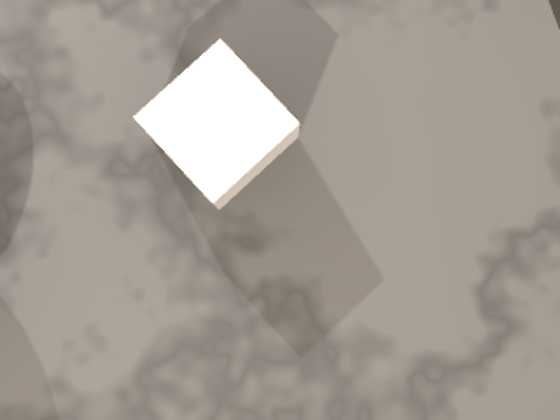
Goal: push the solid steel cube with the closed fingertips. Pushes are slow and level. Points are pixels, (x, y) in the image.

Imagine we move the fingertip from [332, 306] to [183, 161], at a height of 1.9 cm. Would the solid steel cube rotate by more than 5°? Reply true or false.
true
